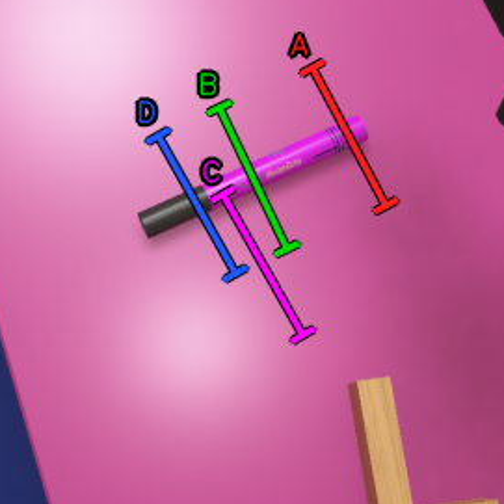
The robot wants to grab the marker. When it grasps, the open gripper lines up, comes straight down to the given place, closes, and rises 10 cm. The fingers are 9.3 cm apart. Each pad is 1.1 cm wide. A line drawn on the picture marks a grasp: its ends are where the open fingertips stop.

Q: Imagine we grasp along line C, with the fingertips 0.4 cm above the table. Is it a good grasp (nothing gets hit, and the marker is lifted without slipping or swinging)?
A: No
